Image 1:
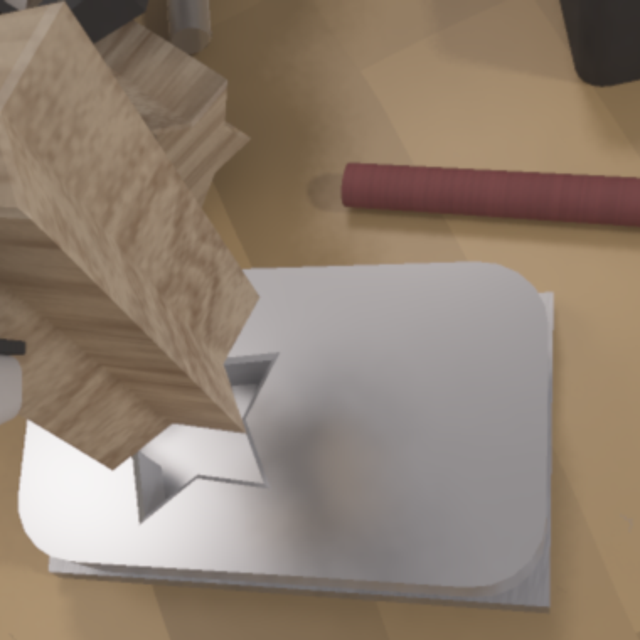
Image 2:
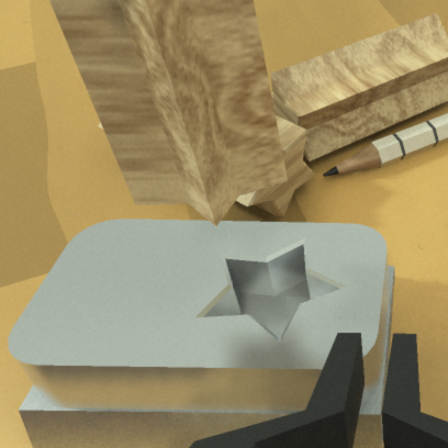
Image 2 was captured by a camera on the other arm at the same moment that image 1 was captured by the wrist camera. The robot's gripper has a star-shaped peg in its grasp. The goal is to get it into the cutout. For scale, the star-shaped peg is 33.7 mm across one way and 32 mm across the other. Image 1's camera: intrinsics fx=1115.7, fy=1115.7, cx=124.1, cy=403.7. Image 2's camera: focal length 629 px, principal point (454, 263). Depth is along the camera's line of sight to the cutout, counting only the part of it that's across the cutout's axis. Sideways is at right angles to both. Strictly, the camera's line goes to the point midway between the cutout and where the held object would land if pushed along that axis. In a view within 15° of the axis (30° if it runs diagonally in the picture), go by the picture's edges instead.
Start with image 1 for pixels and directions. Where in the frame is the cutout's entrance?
(183, 418)
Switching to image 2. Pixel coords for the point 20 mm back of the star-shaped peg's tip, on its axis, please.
(191, 106)
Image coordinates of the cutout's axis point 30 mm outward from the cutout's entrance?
(249, 198)
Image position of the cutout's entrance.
(270, 284)
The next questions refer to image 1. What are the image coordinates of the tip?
(161, 364)
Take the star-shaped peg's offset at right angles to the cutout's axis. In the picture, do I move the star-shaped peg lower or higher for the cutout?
Move it higher in the picture.
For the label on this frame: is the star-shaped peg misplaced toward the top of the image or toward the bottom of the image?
Bottom
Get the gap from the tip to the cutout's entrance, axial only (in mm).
35 mm
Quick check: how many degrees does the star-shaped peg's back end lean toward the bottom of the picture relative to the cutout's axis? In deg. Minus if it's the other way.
-1.5
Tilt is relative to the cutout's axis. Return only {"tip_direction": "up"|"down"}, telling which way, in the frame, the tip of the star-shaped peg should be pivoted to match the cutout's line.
{"tip_direction": "up"}
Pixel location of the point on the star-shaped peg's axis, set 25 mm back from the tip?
(101, 307)
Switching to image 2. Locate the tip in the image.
(213, 180)
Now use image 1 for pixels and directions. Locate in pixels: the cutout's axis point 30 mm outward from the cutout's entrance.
(126, 373)
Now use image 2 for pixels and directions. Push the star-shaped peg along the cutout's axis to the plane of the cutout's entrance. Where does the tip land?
(243, 284)
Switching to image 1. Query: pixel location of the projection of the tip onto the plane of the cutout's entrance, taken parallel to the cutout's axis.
(223, 419)
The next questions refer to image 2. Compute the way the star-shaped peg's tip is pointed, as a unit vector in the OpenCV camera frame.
[-0.04, 0.71, 0.71]
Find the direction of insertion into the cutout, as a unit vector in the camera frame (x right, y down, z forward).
[-0.03, 0.72, 0.69]
